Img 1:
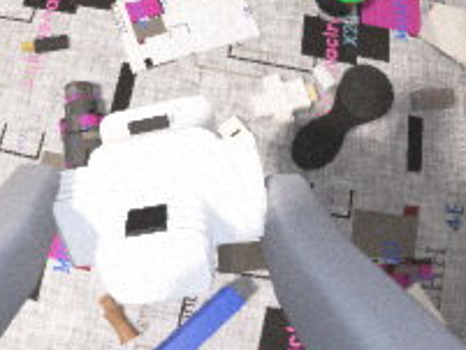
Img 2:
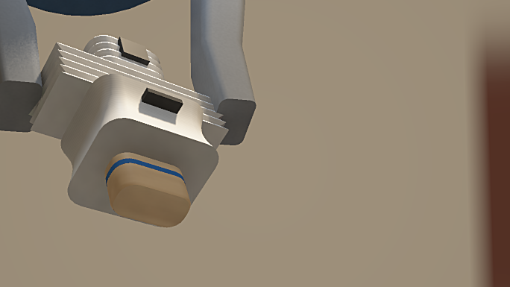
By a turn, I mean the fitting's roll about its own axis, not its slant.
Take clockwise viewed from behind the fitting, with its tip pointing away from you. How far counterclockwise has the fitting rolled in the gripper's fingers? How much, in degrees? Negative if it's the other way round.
16
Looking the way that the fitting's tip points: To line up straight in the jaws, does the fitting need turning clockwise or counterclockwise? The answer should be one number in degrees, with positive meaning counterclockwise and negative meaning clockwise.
-16
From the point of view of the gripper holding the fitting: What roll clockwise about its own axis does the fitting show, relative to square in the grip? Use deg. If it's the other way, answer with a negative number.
-16
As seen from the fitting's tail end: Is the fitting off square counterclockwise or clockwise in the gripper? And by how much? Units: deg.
counterclockwise, 16 degrees
